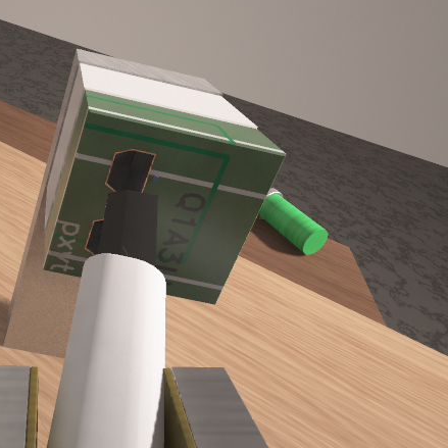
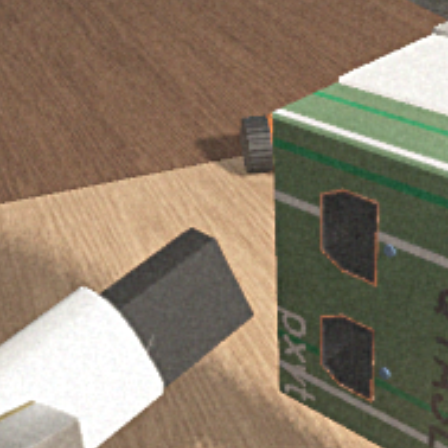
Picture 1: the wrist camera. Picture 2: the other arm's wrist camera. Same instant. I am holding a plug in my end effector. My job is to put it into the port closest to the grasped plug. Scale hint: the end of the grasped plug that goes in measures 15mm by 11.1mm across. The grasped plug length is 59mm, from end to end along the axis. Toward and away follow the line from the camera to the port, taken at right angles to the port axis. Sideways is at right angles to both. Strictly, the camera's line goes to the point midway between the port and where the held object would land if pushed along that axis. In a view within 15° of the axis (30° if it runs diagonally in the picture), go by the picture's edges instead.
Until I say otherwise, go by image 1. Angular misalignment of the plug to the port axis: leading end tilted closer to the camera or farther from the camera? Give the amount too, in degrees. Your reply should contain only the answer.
Closer, 10°
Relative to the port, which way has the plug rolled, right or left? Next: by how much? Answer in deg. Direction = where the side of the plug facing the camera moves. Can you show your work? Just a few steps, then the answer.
Across its leading end, its midline runs from [107, 207] to [153, 216]
Matched to the port, that would run from [107, 204] to [152, 219]
So it's rolled about 12° left
Answer: Left, 12°
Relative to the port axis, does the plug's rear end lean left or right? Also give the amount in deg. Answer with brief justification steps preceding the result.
Leading end at [130, 211]
30 mm back along its center line: [115, 350]
If it were straight, that would be at [161, 327]
The difference has a component of 52.9 px left
At about 5.93 px/mm, that's 52.9 / 5.93 = 8.9 mm
Its rear end leans asin(8.9 / 30) = 17° that way, so its leading end points right
Answer: Left, 17°
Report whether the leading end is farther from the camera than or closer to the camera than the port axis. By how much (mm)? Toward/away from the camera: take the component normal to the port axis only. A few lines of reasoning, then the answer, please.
Image 1: leading end at [130, 211], port at [129, 172]
Image 2: leading end at [216, 267], port at [348, 233]
Let g be the gap along the axis, d the offset away from image 1's camera, and s the offset to the right in image 1
s ≈ -2.6 mm
In image 1 it looks 8.6 mm out along the axis: 0.54 g + 0.84 d + 0.02 s = 8.6
In image 2 it looks 19.5 mm out along the axis: 0.73 g + 0.16 d - 0.67 s = 19.5
Solving: g = 25.7 mm, d = -6.2 mm
Answer: Closer, 6.2 mm
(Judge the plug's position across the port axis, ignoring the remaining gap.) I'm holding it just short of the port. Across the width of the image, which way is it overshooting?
To the left.
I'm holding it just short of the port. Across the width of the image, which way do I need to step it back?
To the right.
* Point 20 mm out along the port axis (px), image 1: [142, 214]
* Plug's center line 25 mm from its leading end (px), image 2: [80, 371]
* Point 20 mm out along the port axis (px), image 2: [269, 284]
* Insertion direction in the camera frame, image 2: [0.64, -0.37, 0.68]
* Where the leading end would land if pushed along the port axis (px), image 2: [323, 203]
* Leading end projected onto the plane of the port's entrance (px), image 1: [115, 158]
